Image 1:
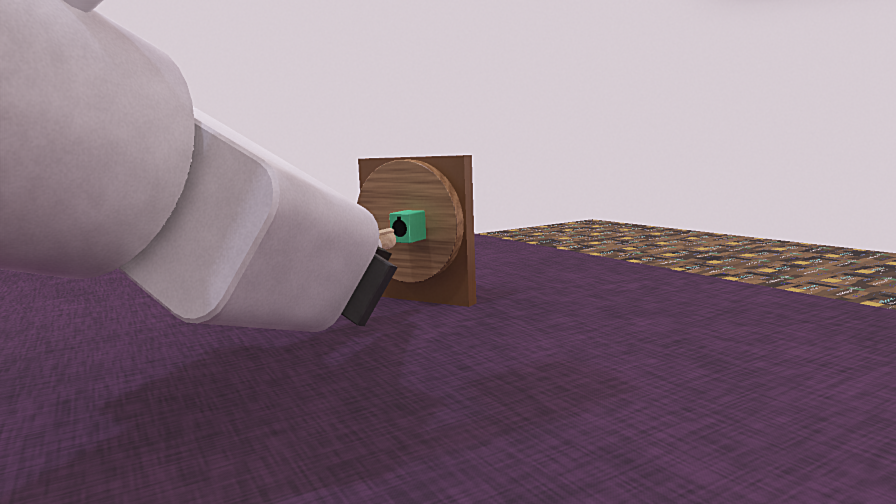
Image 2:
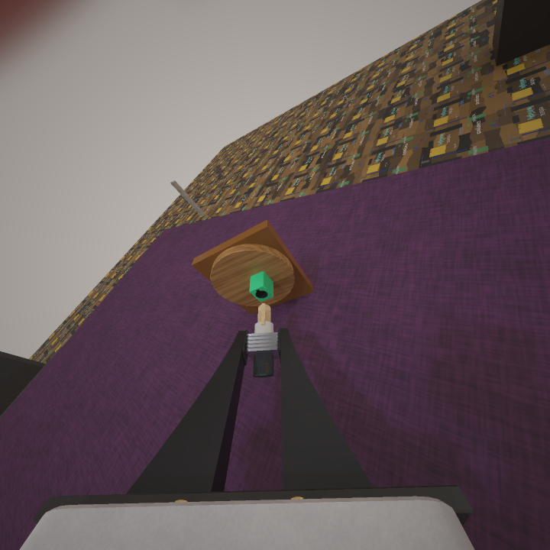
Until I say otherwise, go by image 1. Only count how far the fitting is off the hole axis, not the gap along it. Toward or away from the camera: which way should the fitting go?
Toward the camera
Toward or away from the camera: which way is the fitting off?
Away from the camera
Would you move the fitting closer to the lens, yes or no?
Yes
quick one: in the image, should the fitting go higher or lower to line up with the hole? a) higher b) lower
a
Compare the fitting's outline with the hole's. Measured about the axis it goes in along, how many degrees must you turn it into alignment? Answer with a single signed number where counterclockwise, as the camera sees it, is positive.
+25 degrees
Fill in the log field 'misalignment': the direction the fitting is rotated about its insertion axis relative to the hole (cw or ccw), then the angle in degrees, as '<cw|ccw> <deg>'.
cw 25
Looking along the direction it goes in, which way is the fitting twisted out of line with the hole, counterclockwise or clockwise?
It's twisted 25° clockwise out of line.
